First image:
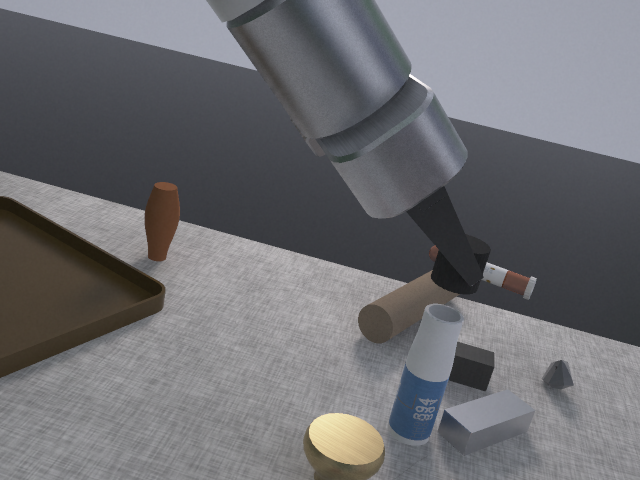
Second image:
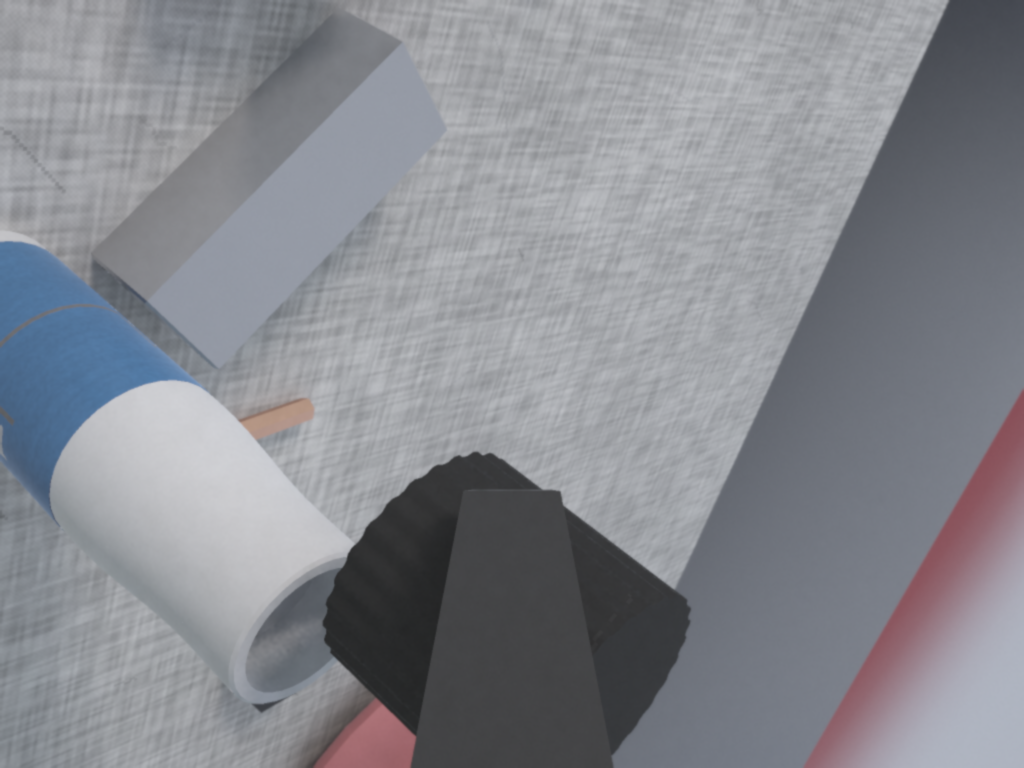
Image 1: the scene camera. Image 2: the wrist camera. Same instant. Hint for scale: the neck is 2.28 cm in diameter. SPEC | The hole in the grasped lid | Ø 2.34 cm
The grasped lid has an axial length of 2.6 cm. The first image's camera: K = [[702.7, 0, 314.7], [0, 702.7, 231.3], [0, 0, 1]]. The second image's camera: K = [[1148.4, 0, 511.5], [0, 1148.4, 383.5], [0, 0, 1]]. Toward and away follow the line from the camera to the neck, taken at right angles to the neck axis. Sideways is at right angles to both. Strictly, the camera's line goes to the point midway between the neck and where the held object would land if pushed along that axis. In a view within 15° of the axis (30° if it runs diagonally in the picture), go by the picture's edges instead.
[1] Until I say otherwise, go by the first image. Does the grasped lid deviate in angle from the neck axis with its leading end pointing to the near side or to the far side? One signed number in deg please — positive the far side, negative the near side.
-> 0
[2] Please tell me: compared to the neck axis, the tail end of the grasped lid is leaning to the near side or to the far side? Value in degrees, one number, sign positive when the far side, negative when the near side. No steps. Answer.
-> 0
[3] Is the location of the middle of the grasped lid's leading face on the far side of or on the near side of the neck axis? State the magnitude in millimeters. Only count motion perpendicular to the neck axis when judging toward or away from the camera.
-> Far side, 19.4 mm
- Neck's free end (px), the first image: [444, 313]
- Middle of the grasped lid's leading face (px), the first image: [453, 282]
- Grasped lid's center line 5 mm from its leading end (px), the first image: [456, 275]
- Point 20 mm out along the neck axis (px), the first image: [454, 282]
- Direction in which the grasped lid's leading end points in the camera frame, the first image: [-0.21, 0.90, 0.38]
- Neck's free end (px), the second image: [309, 630]
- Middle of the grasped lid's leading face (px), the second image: [423, 559]
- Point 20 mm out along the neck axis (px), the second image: [417, 737]
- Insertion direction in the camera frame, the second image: [-0.70, -0.50, 0.50]
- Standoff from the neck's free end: 11.7 mm
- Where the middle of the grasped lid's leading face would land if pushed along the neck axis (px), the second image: [356, 500]
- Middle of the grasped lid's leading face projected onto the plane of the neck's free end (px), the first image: [448, 299]
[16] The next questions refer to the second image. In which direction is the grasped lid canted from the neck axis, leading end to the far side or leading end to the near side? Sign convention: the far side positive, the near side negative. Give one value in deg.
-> -1
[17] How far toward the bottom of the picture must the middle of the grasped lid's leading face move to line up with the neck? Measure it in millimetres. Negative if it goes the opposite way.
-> 14.8
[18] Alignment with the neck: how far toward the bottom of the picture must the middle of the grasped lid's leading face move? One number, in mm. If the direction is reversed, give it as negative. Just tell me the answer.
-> 14.8
